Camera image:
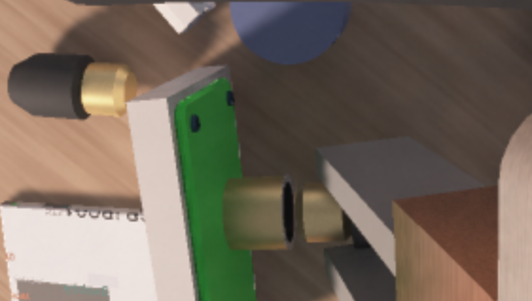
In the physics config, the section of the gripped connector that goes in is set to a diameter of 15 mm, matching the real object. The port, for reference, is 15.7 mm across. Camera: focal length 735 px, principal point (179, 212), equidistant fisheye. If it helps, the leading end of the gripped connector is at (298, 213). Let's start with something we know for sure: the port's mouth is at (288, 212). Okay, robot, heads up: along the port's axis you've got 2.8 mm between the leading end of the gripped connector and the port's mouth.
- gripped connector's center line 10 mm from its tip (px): (338, 211)
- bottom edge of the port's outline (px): (289, 242)
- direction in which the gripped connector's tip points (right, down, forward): [-0.94, 0.05, 0.33]
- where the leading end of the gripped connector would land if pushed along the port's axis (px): (288, 213)
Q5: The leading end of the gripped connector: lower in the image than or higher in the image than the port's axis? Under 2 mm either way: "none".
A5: none
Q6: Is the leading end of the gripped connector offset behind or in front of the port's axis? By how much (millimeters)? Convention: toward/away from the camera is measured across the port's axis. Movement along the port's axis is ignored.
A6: Hard to tell from this view: somewhere between 11.0 mm in front and 1.0 mm behind. I'd look again from closer, or from another side.
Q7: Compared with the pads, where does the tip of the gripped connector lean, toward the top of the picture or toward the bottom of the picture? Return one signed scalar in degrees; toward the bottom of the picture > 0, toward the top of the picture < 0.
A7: 1
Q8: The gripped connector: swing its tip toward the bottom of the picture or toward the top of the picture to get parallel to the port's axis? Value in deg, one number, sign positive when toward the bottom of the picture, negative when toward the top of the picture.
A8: -1
